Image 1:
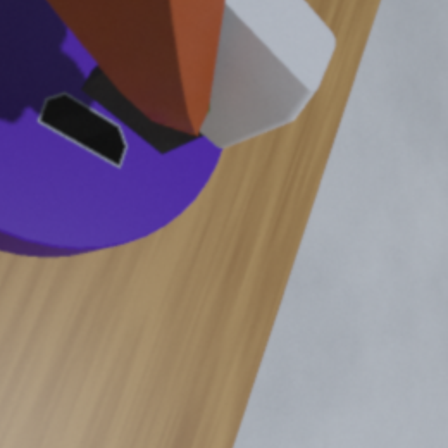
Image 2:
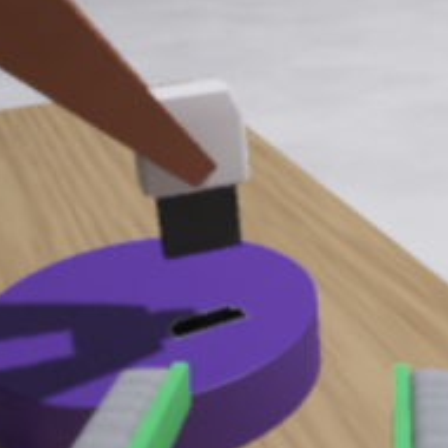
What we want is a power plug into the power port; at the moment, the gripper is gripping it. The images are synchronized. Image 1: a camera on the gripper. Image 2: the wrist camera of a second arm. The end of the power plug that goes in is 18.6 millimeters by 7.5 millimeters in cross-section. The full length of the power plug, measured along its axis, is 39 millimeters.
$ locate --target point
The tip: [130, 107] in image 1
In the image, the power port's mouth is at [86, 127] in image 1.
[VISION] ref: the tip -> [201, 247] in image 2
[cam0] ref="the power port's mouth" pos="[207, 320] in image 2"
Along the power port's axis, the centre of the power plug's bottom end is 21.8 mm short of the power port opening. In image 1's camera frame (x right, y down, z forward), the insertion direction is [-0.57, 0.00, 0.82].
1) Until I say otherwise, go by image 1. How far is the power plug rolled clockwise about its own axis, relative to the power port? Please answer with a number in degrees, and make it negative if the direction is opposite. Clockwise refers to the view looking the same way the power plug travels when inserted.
8

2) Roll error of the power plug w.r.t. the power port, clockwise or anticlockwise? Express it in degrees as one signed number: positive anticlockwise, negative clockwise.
-8
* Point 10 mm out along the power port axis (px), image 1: [108, 114]
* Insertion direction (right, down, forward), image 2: [0.03, 0.93, 0.38]
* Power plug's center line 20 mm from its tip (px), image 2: [192, 170]
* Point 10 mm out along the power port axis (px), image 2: [203, 285]

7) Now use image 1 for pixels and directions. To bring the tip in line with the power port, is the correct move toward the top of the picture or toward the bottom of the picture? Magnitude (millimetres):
3 mm up
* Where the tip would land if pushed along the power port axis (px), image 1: [81, 138]
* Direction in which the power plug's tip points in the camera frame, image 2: [0.03, 0.93, 0.38]
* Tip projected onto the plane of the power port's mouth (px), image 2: [209, 325]
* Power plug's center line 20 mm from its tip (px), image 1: [193, 68]

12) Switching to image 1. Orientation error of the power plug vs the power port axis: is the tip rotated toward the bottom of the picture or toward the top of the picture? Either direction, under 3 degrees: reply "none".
none
